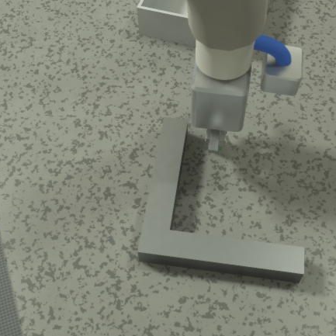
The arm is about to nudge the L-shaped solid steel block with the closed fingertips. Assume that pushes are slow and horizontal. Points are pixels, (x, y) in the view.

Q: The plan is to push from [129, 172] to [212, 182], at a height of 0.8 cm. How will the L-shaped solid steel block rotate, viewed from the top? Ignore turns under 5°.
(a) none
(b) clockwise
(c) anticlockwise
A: b
